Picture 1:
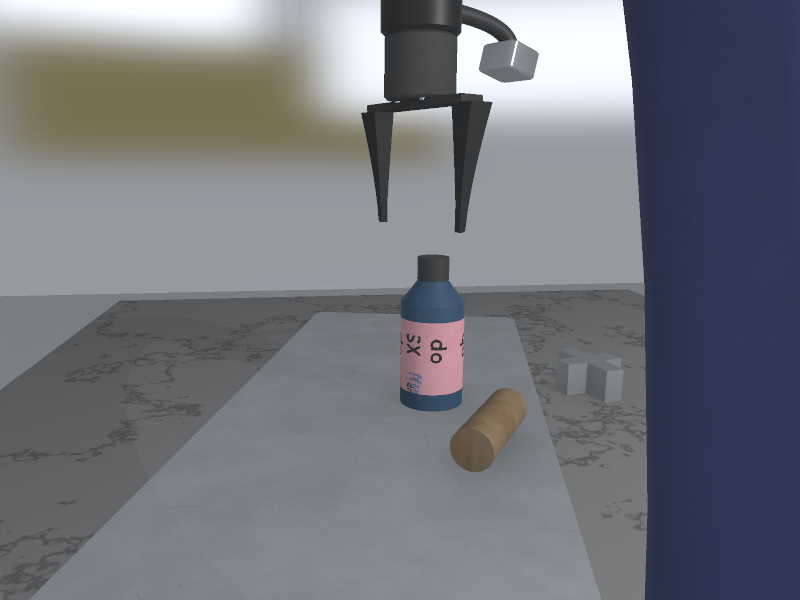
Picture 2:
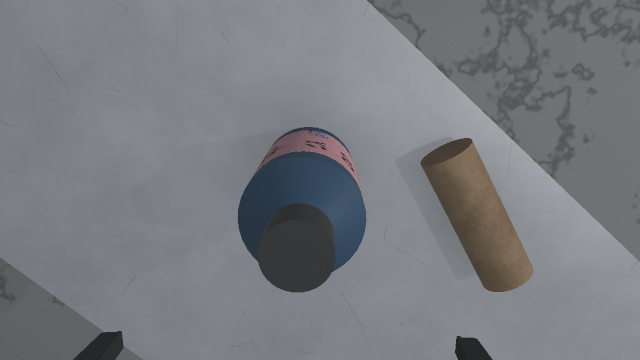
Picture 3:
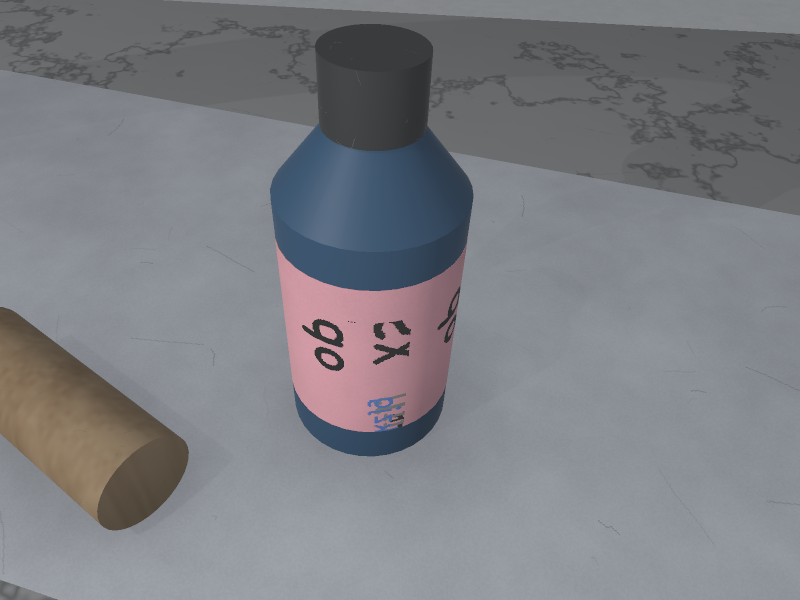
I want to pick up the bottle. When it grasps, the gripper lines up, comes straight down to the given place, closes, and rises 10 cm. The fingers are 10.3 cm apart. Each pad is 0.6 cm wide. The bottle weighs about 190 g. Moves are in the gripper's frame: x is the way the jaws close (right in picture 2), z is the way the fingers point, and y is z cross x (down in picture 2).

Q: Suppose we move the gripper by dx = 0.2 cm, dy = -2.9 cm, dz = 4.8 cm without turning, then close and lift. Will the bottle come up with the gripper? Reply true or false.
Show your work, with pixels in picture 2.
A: Open fingertips: (171, 203) and (432, 206)
Their height above the table: 11.1 cm
Way in: clear.
The fingers overlap it by 2.1 cm from their tips.
They meet a corner or a slope.
That's too steep for friction to hold.
Answer: false

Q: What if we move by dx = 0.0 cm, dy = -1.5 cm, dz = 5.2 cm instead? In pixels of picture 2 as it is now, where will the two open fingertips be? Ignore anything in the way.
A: (173, 233) and (423, 237)

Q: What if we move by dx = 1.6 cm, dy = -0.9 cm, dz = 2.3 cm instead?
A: (193, 278) and (486, 282)
